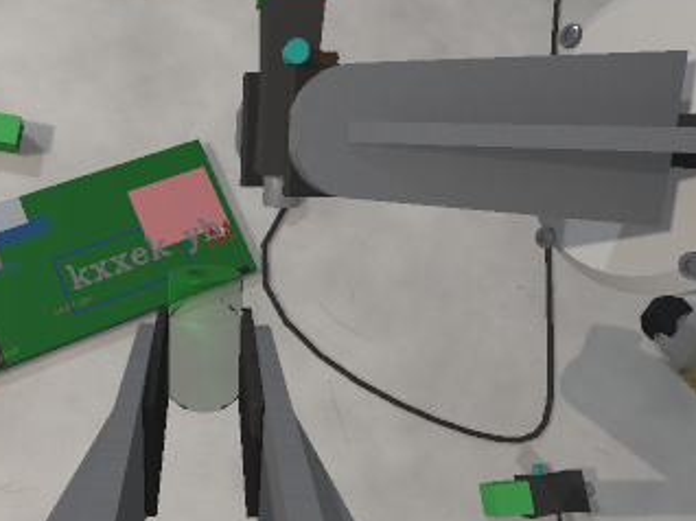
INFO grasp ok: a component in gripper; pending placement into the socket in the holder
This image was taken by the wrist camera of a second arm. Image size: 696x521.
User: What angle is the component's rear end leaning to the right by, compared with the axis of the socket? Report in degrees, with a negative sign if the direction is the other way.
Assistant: 0

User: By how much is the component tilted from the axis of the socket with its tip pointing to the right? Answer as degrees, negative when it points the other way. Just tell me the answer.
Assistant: 0

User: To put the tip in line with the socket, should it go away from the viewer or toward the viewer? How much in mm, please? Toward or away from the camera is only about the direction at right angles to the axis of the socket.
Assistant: Away, 0.8 mm

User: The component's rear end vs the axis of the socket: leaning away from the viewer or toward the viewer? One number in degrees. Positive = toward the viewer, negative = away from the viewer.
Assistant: -2

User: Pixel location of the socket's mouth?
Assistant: [205, 272]

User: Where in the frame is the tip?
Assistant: [281, 206]

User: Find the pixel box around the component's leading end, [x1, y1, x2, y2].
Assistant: [262, 204, 299, 208]

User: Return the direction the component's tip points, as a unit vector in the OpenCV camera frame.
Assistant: [-0.02, 0.98, 0.19]

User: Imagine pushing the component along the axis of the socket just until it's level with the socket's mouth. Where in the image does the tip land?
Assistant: [278, 275]
